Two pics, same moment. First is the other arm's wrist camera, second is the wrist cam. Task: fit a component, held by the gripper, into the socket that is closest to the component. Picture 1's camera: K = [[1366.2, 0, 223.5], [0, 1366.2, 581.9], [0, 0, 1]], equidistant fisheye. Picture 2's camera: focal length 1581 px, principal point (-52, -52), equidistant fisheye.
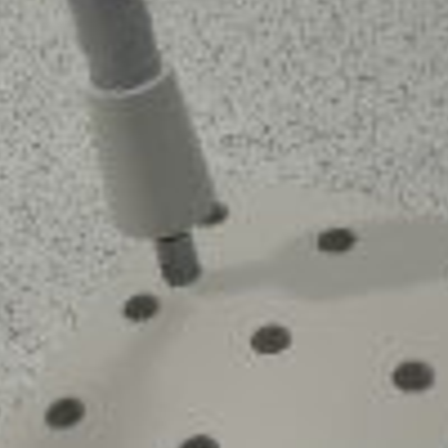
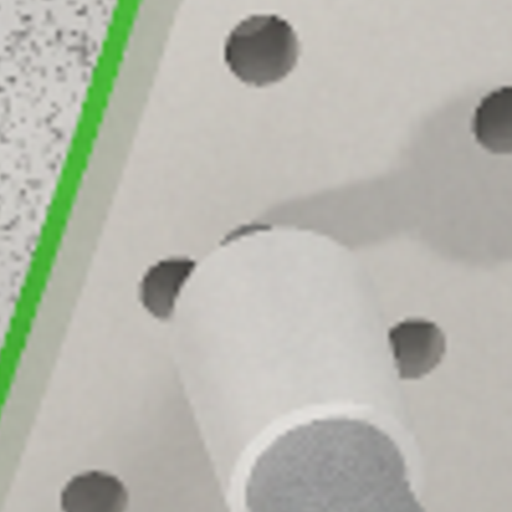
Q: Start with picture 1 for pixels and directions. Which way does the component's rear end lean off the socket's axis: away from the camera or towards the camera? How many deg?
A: 1.6° away
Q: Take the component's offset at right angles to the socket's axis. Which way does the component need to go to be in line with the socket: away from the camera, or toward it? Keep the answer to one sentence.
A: It needs to go toward the camera.
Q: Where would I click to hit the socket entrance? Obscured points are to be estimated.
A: (141, 307)
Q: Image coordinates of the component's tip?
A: (182, 274)
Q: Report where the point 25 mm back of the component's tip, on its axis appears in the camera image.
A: (152, 165)
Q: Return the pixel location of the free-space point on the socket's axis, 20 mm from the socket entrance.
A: (114, 225)
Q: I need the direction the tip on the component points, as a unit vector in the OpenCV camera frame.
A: [0.18, 0.58, 0.79]
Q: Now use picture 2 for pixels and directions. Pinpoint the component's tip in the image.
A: (252, 255)
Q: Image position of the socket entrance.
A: (175, 290)
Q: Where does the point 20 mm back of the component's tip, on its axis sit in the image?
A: (281, 344)
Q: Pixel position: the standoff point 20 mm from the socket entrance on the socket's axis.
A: (193, 386)
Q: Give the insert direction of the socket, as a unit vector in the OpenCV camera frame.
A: [0.05, -0.24, 0.97]
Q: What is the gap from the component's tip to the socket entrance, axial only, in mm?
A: 3.2
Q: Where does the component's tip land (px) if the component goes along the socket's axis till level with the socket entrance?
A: (248, 242)
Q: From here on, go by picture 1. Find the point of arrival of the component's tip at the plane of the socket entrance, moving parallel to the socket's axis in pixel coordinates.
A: (185, 287)
